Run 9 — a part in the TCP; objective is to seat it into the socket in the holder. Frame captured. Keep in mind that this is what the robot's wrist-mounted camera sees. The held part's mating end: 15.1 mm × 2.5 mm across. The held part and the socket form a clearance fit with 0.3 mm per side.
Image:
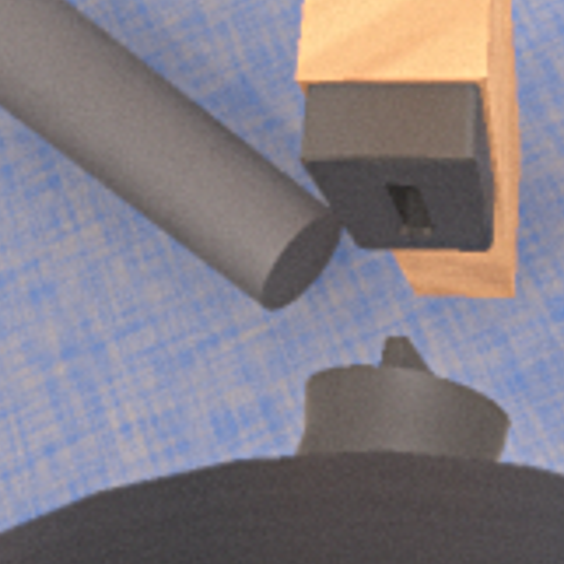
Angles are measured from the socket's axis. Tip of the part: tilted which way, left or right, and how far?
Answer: 5° to the right

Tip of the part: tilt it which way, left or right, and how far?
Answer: 5° to the left

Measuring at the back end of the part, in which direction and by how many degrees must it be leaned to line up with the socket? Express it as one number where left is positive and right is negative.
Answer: -5°

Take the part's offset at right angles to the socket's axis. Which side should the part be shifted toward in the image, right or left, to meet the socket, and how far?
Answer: Left, 2 mm

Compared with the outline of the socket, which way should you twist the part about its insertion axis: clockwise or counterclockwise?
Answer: Twist it clockwise.

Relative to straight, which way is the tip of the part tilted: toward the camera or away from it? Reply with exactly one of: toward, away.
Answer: away

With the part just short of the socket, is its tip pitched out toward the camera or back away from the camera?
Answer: Back away from the camera
